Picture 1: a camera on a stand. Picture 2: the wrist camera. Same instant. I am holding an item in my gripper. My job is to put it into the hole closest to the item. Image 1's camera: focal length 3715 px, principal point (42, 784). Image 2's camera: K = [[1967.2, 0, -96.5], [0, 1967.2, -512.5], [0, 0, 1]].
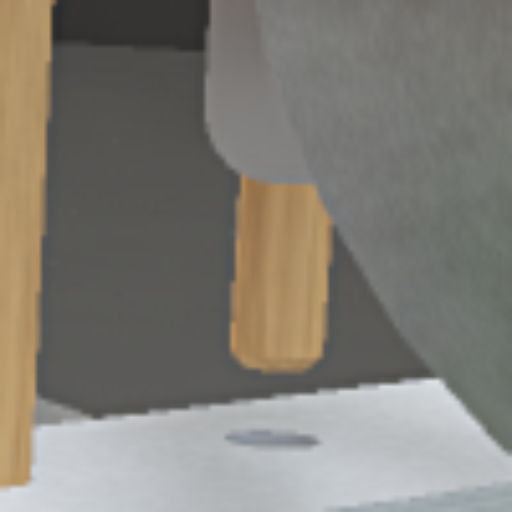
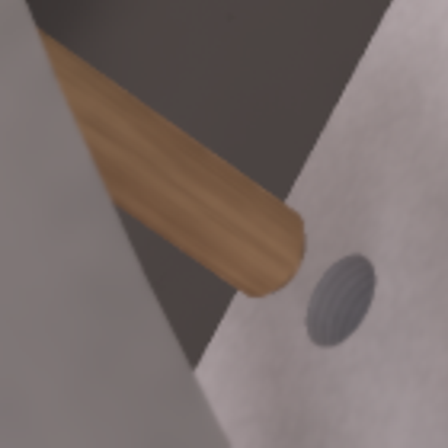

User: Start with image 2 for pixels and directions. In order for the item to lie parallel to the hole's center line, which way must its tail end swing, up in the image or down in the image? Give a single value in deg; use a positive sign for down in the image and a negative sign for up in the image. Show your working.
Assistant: Tip at (282, 261)
10 mm back along its center line: (142, 162)
If it were straight, that would be at (142, 163)
The difference has a component of 0.6 px up in the image
At about 19.21 px/mm, that's 0.6 / 19.21 = 0.0 mm
Its tail end leans asin(0.0 / 10) = 0° that way
So: 0
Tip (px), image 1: (275, 366)
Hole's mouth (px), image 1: (272, 439)
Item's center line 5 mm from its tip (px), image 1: (281, 276)
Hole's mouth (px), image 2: (340, 300)
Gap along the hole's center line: 4.1 mm
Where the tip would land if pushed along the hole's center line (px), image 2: (339, 300)
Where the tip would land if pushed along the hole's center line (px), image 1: (270, 439)
